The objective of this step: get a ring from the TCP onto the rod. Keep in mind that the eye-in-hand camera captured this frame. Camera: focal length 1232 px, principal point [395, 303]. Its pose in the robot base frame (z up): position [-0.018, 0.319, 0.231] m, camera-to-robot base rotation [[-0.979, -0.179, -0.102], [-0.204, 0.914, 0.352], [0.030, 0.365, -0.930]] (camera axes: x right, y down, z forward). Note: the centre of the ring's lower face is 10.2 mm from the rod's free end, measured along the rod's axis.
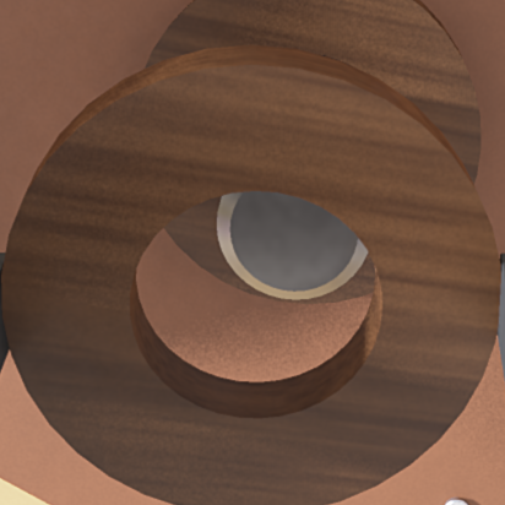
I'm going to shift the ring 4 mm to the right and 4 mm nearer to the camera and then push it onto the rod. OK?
No. Swing the ring's tail end 5° to the left and 3° nearer to the camera, pivoting on its leading end. Then make that move, and slide it straight on.

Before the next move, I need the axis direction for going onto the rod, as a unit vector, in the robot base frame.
[0.00, 0.00, -1.00]

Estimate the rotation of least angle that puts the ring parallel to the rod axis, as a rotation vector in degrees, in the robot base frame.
[3, 5, 0]

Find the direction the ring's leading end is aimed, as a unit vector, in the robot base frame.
[0.09, -0.05, -0.99]

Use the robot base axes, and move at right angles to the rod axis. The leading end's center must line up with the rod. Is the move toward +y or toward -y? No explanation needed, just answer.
-y
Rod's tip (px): [294, 231]
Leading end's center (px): [257, 277]
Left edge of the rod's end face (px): [230, 219]
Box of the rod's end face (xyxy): [230, 169, 358, 291]
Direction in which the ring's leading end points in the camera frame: [-0.11, -0.42, 0.90]
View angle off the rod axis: 18°
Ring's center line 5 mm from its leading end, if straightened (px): [254, 291]
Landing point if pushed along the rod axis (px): [262, 252]
